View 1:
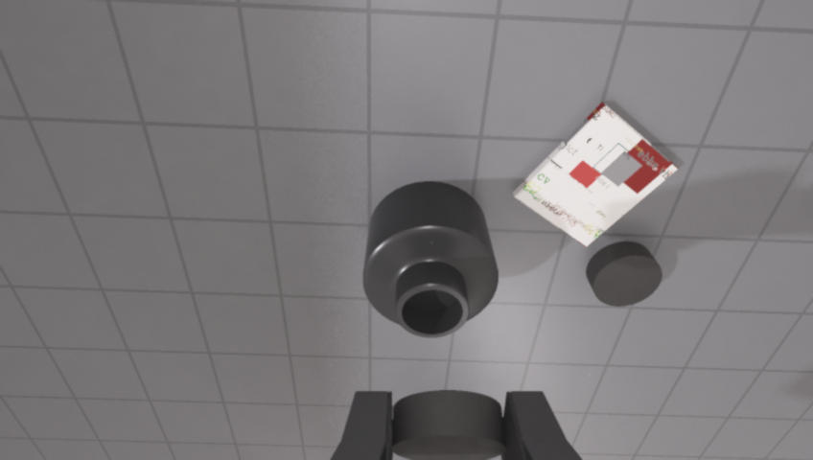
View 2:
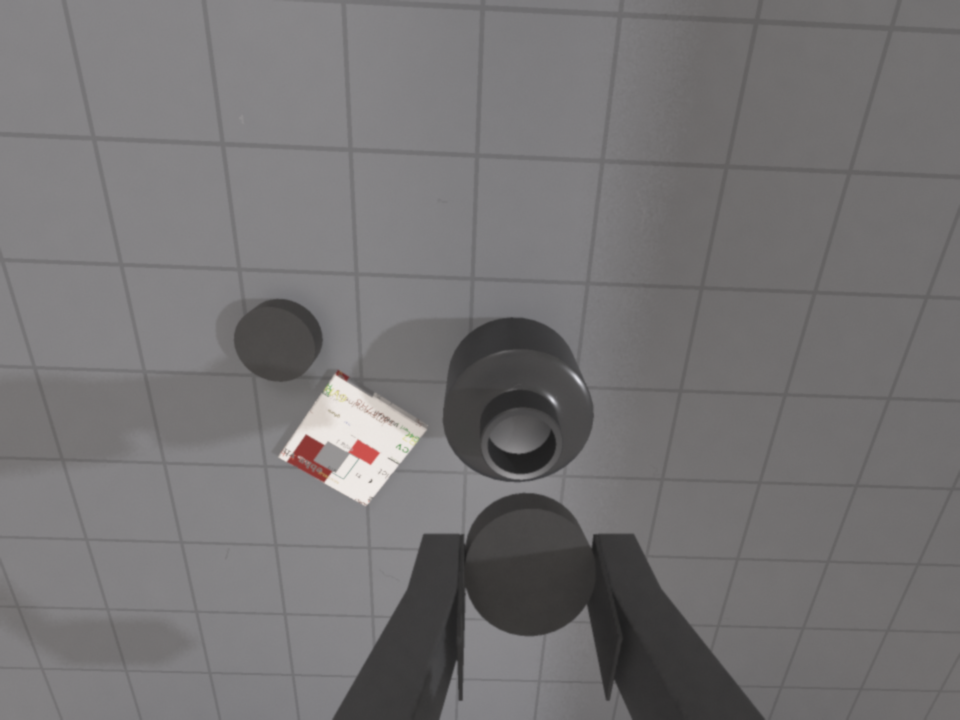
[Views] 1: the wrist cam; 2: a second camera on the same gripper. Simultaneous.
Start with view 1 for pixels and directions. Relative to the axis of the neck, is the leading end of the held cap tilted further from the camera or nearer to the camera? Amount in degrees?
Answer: 17.8° nearer
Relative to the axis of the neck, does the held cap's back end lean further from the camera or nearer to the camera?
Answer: Further
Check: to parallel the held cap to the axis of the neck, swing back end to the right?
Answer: Yes
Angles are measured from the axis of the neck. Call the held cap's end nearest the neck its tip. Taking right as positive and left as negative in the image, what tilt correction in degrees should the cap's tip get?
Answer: -2.2°
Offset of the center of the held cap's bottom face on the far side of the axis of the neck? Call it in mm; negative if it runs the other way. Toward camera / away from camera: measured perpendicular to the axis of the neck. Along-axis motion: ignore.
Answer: -4.2
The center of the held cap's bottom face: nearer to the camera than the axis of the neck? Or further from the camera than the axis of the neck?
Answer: Nearer
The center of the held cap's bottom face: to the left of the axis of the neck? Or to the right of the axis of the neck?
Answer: Right
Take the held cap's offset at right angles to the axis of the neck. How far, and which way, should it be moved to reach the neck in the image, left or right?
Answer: 2.7 mm left
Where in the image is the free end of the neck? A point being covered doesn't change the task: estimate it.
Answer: [432, 312]
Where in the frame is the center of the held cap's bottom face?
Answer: [446, 408]
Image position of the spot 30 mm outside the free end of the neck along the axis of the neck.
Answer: [436, 379]
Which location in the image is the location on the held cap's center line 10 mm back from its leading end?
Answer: [448, 444]
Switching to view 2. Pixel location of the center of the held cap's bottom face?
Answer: [525, 551]
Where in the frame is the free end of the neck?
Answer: [521, 445]
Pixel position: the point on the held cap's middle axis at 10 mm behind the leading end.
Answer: [529, 570]
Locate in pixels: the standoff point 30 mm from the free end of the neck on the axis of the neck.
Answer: [530, 503]
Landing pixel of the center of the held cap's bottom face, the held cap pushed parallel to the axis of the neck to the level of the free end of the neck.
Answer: [514, 456]
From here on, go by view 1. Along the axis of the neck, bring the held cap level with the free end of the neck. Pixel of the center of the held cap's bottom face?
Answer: [438, 304]
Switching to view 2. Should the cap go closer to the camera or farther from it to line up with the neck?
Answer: Closer
